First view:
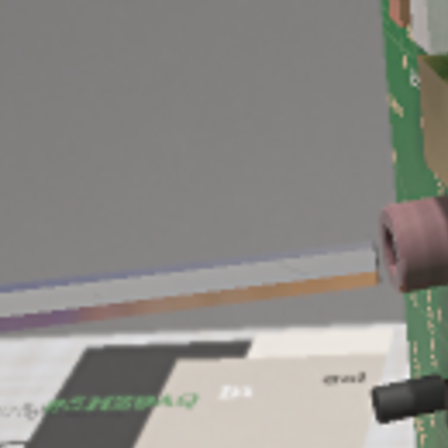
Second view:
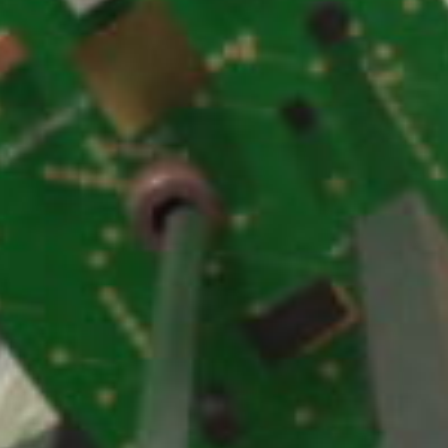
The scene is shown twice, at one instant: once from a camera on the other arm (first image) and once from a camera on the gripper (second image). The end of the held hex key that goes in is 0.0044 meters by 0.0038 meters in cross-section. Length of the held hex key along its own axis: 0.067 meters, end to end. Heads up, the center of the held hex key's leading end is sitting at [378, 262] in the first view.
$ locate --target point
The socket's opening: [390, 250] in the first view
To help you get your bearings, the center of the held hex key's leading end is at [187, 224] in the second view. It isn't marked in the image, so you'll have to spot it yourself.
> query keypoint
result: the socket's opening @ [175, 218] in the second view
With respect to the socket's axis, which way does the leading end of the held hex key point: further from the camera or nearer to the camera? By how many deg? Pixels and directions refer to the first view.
Nearer, 9.5 degrees

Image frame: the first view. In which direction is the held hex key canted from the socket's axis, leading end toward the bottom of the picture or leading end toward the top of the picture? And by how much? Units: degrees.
Down, 3.7 degrees

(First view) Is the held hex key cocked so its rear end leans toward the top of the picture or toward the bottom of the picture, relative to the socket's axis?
Up

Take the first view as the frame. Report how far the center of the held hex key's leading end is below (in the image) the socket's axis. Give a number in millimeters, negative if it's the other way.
1.0

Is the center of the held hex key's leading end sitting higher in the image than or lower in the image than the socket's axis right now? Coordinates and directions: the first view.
Lower

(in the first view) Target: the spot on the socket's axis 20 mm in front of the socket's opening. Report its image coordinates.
[180, 289]

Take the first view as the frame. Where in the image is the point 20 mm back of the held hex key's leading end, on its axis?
[164, 288]

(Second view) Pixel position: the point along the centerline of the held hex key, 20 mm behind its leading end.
[177, 316]

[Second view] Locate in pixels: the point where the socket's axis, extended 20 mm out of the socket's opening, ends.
[196, 286]

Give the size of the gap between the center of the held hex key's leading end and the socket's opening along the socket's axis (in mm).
1.5 mm

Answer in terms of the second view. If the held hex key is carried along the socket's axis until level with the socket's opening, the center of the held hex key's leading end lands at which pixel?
[185, 219]

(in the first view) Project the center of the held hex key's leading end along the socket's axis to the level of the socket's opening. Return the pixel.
[393, 260]

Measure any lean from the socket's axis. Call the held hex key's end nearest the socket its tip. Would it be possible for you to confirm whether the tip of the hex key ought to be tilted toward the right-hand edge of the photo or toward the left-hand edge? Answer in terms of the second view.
It ought to be tilted toward the left-hand edge.

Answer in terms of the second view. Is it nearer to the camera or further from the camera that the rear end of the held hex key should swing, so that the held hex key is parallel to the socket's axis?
Nearer

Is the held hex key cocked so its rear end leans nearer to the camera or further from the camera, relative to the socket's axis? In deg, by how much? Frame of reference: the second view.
Further, 3.3 degrees

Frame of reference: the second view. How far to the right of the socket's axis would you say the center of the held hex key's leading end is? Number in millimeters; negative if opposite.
1.0

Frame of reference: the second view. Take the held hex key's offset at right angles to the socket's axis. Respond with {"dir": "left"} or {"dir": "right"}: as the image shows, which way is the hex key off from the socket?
{"dir": "right"}
